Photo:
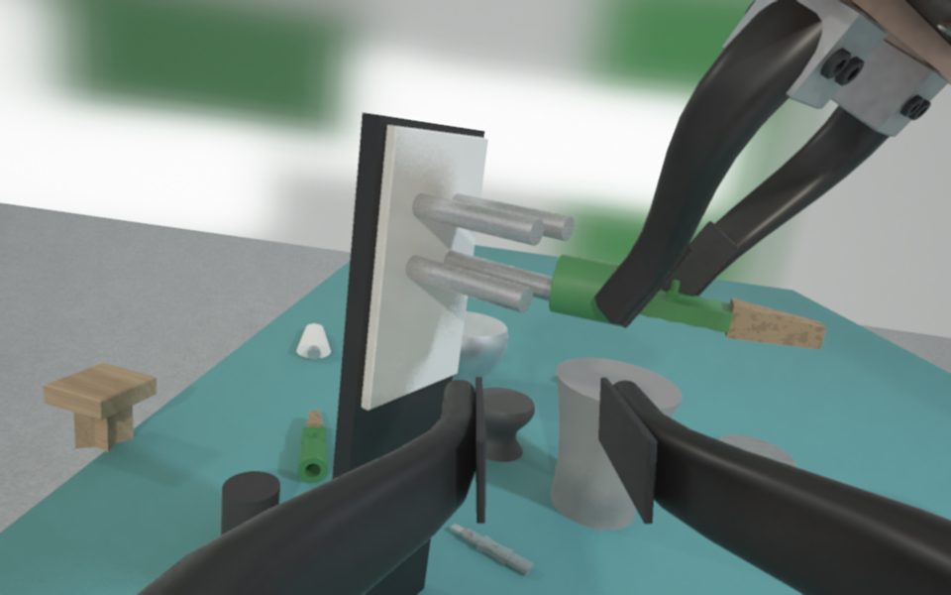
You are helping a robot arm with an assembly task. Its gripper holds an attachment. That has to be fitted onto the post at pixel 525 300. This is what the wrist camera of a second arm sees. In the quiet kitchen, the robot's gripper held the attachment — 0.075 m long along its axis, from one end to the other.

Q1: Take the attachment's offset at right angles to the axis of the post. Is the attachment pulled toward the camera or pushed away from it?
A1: pulled
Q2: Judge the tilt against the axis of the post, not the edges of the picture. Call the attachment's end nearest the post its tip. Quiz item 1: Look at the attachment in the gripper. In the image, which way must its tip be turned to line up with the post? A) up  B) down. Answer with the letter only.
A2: A
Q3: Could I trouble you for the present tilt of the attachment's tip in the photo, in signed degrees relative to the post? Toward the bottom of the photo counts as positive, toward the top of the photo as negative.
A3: +4°
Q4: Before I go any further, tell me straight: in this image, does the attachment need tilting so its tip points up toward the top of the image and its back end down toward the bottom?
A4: Yes
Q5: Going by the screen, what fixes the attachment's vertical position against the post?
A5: Bring it lower
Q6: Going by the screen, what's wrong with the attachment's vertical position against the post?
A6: It's high
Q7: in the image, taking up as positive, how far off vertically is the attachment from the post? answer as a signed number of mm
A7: +8.0 mm
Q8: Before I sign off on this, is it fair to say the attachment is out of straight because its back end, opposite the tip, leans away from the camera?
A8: Yes
